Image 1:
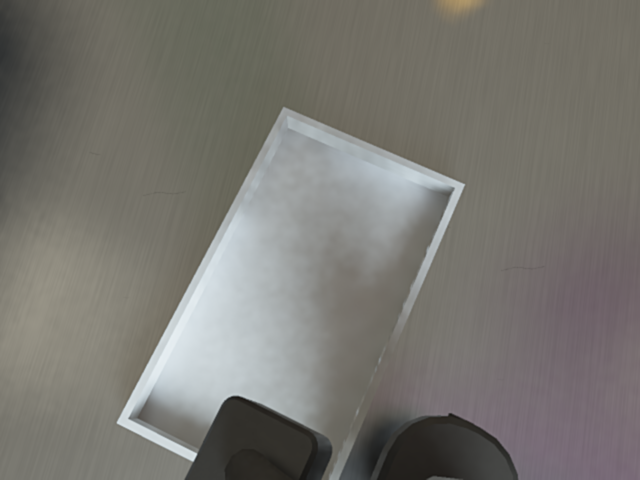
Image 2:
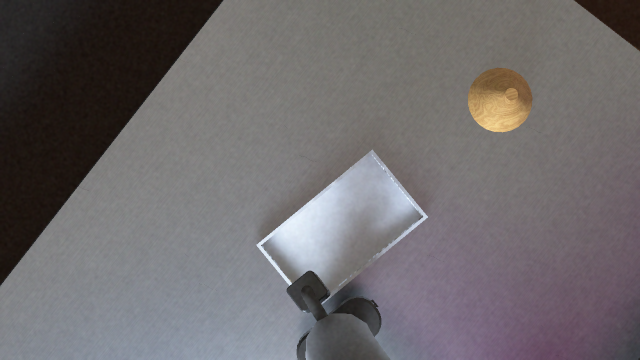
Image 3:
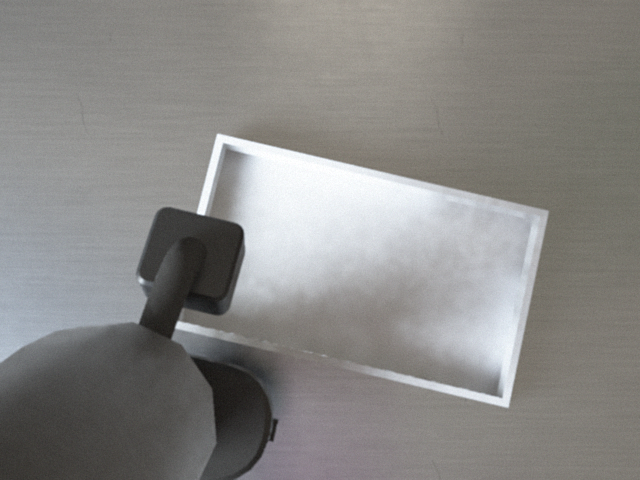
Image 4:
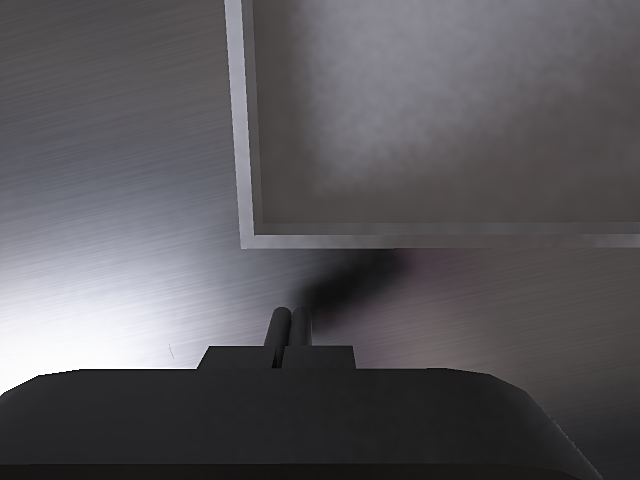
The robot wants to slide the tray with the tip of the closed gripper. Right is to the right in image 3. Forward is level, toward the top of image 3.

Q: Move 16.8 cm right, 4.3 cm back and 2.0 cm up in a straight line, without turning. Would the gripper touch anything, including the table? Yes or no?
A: No
